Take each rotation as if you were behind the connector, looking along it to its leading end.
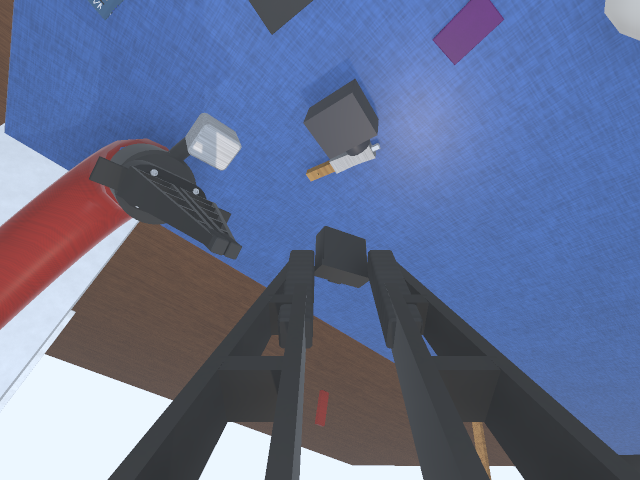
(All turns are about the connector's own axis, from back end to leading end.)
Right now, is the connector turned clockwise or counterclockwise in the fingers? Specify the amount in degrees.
Clockwise, 27 deg

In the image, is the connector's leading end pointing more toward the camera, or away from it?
Away

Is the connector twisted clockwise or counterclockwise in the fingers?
Clockwise
